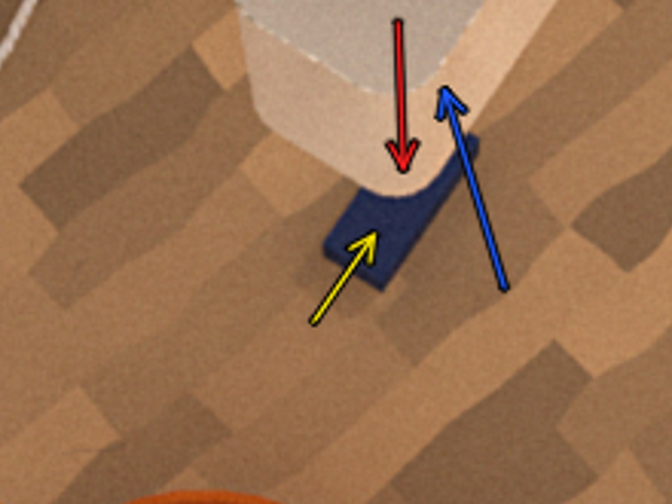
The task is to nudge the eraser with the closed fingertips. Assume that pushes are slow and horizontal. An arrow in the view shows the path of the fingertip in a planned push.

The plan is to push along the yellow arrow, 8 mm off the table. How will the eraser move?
It slides along with almost no turn.
